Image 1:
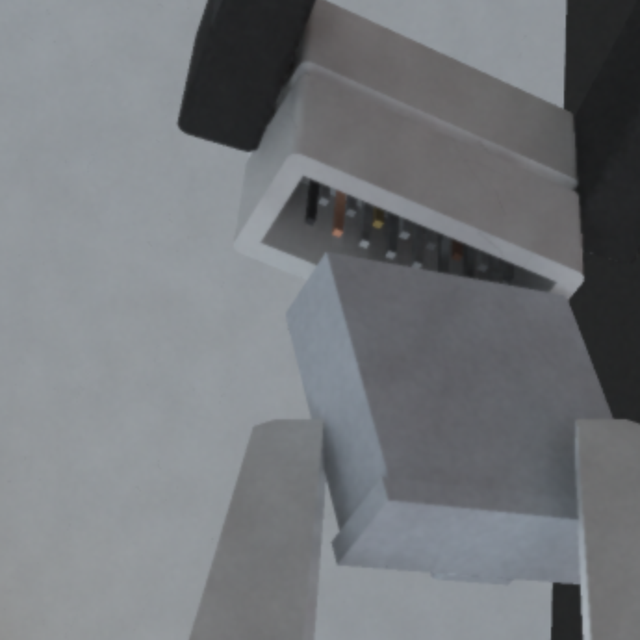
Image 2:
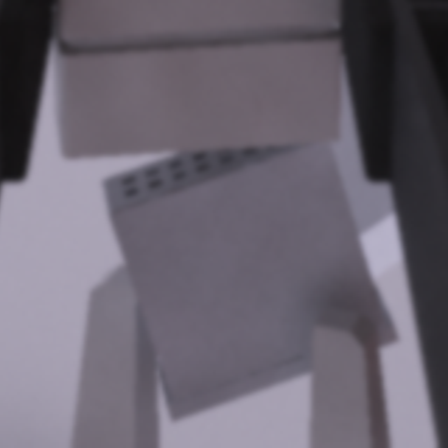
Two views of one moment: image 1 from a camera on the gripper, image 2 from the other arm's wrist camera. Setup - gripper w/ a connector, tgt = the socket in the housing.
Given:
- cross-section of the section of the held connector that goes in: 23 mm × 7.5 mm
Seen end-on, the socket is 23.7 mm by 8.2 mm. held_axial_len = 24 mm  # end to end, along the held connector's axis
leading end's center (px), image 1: (428, 301)
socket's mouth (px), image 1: (410, 262)
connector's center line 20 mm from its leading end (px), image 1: (491, 501)
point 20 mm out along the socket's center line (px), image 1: (402, 440)
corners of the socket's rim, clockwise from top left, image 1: (303, 175), (557, 282), (508, 342), (260, 242)
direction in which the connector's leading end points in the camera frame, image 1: [-0.26, -0.74, 0.62]
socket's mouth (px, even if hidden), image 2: (194, 123)
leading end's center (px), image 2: (212, 157)
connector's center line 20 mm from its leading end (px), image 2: (268, 326)
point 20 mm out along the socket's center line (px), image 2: (195, 304)
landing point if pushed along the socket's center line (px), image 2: (212, 122)
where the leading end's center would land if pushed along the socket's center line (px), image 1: (429, 270)
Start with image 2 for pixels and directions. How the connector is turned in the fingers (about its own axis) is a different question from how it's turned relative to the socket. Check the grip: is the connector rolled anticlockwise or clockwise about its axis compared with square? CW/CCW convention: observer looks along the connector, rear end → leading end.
clockwise
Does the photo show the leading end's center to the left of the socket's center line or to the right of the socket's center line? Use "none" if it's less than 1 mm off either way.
right
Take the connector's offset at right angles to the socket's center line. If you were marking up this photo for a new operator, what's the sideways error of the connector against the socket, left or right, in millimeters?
Right, 1.8 mm
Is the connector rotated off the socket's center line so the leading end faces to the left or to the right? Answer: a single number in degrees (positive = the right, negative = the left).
-17
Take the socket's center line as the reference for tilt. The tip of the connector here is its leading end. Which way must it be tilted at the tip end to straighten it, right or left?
right
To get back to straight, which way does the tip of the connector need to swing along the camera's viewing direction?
Away from the camera
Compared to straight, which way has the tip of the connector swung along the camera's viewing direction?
Toward the camera
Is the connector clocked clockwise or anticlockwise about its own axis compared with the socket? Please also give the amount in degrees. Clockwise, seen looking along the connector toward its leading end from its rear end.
0°
